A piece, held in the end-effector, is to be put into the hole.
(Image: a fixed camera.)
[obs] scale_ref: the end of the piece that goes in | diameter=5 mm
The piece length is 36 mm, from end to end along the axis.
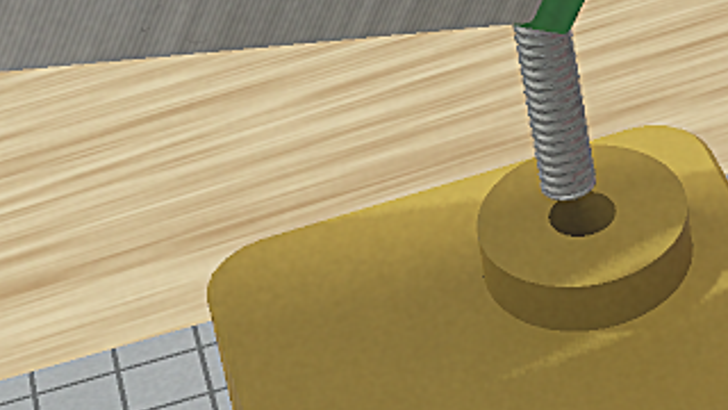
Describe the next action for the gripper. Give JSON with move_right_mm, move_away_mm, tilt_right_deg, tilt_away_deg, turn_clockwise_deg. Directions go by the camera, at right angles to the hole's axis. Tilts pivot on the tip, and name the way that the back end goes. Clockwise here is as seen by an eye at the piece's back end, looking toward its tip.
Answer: {"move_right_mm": 0.8, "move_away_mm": 0.1, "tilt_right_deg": 1, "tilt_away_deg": -7, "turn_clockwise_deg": 0}
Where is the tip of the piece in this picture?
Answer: [568, 186]
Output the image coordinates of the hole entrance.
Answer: [582, 213]
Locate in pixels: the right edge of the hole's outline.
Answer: [615, 208]
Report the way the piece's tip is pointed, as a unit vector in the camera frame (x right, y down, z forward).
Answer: [0.08, 0.89, 0.45]
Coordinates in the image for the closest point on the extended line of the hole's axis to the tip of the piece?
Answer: [578, 184]
